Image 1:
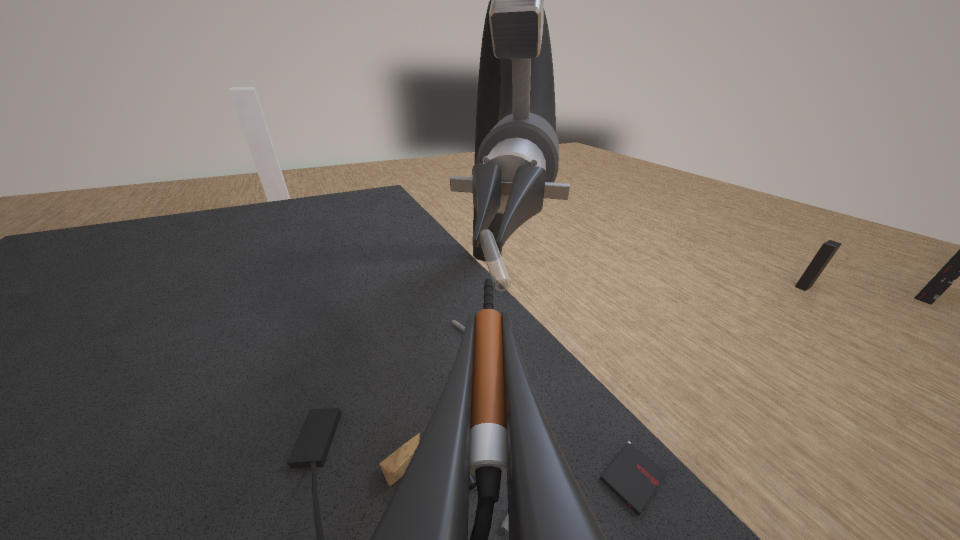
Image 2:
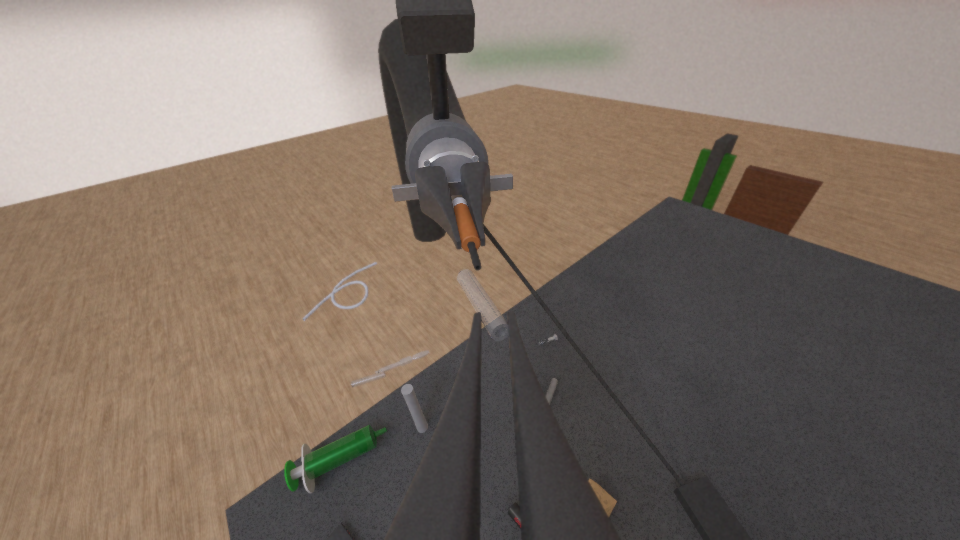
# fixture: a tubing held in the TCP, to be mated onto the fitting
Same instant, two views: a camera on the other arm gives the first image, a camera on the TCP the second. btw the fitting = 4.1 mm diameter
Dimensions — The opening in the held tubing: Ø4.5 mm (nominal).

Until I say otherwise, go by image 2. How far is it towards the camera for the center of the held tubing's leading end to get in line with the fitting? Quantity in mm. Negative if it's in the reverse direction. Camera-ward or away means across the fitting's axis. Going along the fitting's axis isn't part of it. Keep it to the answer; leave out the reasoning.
2.2
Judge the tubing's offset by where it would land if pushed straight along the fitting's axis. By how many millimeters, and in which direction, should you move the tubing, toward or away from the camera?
2.2 mm toward the camera
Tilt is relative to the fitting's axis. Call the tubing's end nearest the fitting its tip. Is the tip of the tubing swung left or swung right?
It's swung left.
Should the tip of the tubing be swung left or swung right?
It should be swung right.
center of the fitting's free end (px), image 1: [488, 281]
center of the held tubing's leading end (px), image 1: [502, 285]
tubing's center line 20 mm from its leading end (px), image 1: [493, 258]
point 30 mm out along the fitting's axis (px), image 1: [488, 244]
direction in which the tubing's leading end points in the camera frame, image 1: [0.20, 0.62, -0.76]
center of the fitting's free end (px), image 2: [478, 267]
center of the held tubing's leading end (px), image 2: [464, 276]
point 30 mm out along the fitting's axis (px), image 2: [490, 311]
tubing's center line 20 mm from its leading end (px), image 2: [480, 300]
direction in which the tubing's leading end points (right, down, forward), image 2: [-0.38, -0.47, 0.79]
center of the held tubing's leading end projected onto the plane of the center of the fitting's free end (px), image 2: [464, 275]
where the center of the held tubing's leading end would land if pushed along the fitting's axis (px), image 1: [502, 286]
